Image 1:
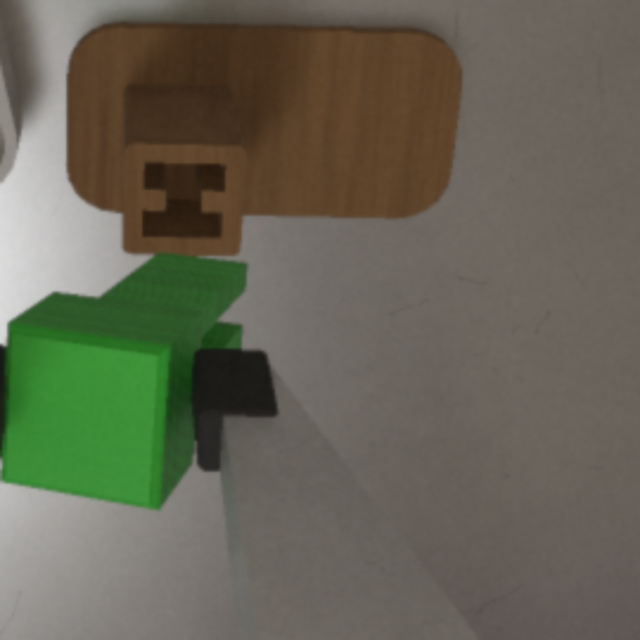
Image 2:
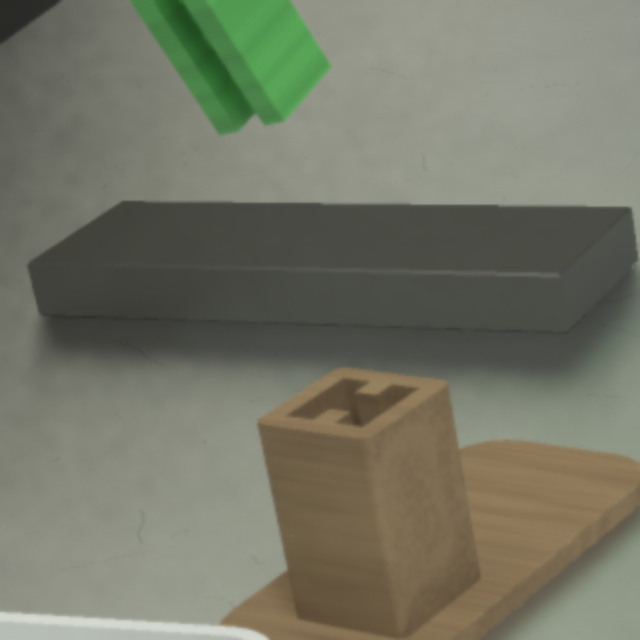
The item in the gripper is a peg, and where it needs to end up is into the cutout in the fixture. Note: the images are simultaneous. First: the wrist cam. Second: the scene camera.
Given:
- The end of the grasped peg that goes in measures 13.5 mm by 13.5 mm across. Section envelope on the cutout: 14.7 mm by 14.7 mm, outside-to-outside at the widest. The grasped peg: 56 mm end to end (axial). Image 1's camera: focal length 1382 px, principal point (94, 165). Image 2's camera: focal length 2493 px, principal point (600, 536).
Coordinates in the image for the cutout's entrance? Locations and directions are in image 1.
(183, 200)

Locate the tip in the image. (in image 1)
(200, 301)

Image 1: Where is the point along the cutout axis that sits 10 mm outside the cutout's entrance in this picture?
(186, 223)

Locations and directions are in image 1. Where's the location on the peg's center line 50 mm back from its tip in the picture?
(97, 401)

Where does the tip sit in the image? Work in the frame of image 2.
(275, 101)

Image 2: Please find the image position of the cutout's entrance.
(352, 401)

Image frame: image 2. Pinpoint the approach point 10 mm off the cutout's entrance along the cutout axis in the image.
(341, 341)

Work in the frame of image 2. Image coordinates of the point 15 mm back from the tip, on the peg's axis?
(219, 14)

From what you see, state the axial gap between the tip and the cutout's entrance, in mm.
47.1 mm

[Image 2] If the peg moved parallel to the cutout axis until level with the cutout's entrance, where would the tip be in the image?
(332, 398)

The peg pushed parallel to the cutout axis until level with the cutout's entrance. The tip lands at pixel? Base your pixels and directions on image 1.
(185, 180)

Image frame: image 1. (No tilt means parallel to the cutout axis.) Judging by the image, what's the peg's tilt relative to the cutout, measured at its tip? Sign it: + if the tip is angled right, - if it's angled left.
15.1°

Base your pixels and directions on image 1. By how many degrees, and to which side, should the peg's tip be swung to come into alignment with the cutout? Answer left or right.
15.1 degrees, left

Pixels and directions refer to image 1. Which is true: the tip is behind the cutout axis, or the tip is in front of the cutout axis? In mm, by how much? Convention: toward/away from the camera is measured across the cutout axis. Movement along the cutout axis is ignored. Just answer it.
in front, 4.0 mm

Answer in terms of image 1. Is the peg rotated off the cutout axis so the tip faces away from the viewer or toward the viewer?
away

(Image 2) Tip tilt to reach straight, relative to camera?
4.8° toward the camera.

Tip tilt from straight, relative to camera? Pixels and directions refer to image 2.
4.8° away from the camera.
